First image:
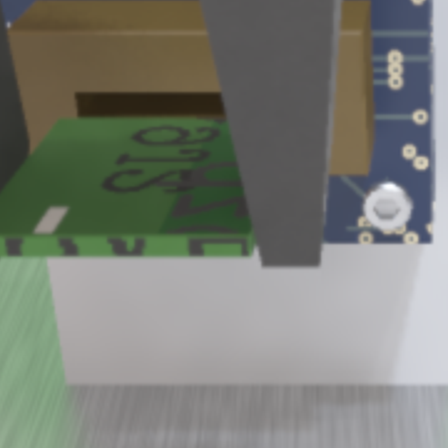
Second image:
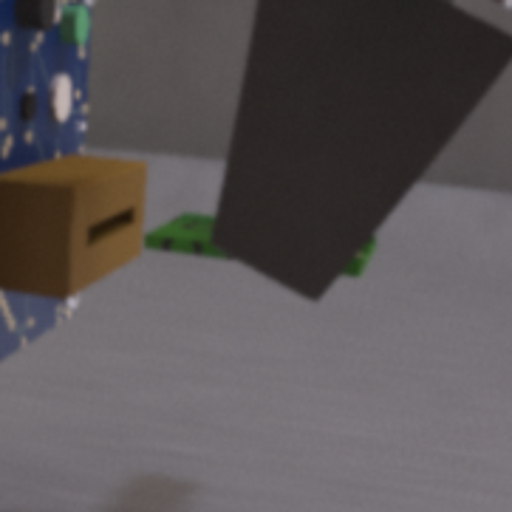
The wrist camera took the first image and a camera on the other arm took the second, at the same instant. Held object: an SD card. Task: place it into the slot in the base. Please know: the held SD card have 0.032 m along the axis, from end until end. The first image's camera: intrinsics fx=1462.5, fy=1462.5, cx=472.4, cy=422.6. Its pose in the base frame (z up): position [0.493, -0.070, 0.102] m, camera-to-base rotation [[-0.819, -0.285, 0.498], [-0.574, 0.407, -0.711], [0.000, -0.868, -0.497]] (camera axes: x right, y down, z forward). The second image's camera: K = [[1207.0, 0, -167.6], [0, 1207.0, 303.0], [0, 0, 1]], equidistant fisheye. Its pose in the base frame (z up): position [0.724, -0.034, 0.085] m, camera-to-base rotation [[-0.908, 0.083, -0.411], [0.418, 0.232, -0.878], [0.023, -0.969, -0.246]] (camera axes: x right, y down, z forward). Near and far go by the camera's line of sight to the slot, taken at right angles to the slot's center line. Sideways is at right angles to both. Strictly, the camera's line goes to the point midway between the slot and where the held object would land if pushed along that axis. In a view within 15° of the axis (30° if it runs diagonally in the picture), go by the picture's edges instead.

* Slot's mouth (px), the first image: [190, 106]
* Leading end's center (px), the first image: [176, 127]
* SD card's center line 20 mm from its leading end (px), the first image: [137, 196]
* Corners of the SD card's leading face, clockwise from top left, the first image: [59, 117], [290, 117], [292, 137], [62, 136]
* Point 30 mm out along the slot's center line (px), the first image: [135, 207]
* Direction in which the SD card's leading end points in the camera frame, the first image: [0.00, -0.49, 0.87]
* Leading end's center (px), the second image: [165, 229]
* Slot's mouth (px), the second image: [112, 225]
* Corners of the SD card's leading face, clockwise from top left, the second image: [144, 234], [184, 212], [183, 224], [143, 248]
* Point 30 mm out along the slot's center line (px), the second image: [300, 250]
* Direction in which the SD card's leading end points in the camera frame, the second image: [-0.86, -0.14, 0.49]
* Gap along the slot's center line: 8.6 mm
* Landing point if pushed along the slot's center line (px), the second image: [112, 222]
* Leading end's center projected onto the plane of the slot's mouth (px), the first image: [190, 102]
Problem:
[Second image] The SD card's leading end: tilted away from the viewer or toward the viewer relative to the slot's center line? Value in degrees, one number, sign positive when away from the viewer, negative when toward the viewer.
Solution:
0
